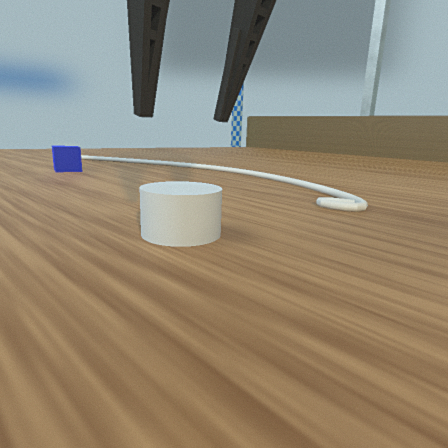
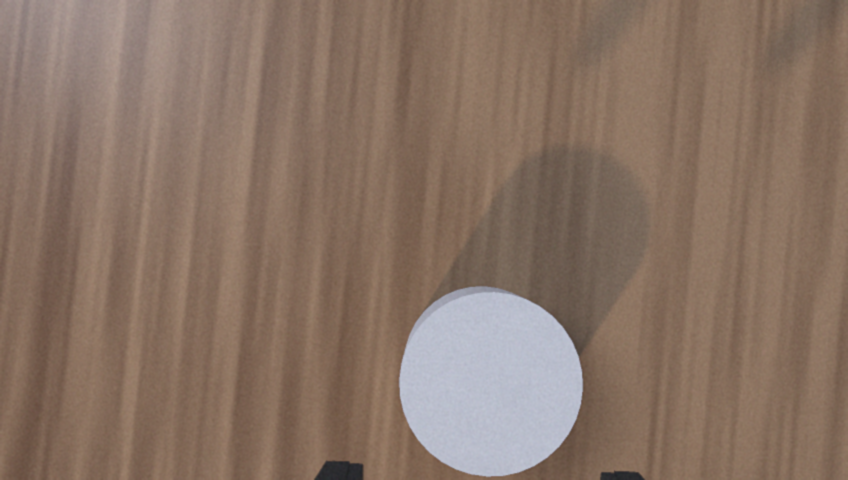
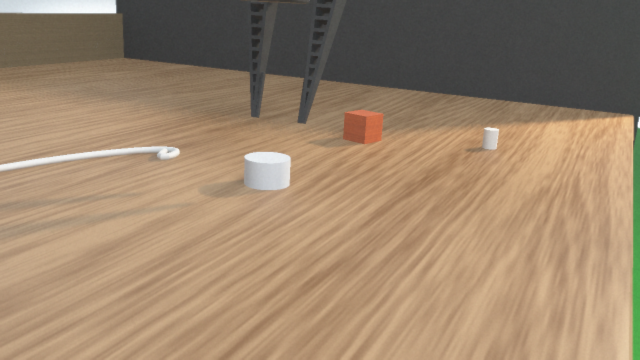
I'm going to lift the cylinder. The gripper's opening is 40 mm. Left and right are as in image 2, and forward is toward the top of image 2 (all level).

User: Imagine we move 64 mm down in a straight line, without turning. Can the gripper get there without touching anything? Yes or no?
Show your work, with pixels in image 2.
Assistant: Path of the gripper's tip: [481, 477] to [460, 390]
Height above the table: 58 mm to -6 mm
After 33 mm, a finger hits the cylinder at [567, 434].
Answer: No
